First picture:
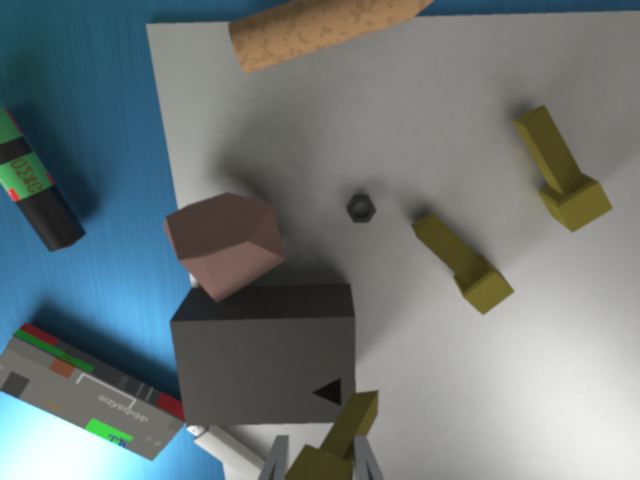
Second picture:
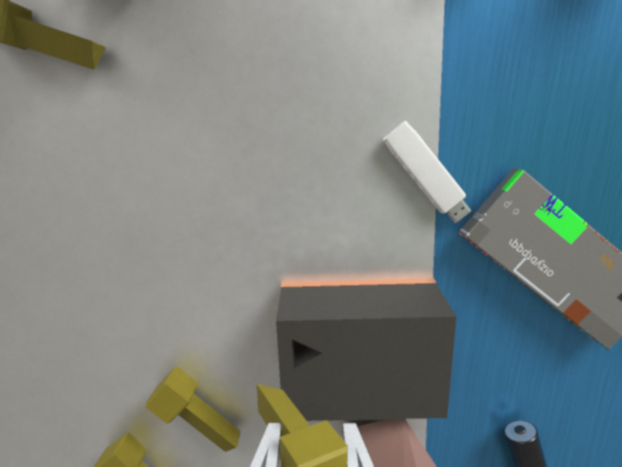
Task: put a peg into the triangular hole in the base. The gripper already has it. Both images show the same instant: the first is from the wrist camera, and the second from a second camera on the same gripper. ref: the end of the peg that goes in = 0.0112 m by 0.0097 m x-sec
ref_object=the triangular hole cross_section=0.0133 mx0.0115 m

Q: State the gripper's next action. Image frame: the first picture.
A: Swing the peg's back end 27.8° right and 3.7° to the near side, pivoting on its tip. Move the peg 13.7 mm left and 6.6 mm to the far side. Then push it straight in.
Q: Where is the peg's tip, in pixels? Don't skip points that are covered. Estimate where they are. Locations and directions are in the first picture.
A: [369, 398]
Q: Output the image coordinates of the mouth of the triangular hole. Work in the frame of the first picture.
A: [331, 392]
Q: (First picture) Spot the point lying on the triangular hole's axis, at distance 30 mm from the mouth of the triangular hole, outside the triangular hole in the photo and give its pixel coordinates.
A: [332, 455]
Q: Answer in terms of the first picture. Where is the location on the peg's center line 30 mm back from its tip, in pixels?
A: [331, 468]
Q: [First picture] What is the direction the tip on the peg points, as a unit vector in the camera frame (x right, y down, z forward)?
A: [0.46, -0.39, 0.80]
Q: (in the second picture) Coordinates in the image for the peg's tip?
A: [265, 394]
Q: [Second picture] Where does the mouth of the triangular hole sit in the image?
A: [302, 353]
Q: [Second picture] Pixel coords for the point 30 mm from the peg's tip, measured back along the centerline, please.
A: [302, 447]
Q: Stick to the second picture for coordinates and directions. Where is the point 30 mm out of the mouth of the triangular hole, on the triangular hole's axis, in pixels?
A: [300, 410]
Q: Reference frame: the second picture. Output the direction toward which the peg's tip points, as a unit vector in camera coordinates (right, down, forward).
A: [-0.45, -0.20, 0.87]
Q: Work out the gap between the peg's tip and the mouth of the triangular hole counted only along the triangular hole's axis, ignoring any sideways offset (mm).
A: 13.2 mm
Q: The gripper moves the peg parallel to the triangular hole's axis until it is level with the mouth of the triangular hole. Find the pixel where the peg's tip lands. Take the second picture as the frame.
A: [269, 371]
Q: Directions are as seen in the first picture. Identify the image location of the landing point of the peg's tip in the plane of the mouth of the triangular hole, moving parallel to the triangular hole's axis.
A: [366, 374]
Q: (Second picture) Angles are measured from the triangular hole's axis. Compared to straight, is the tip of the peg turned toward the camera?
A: No
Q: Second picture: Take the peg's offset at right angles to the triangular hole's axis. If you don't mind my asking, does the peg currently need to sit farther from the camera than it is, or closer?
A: closer
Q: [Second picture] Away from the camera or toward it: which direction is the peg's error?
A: Away from the camera.
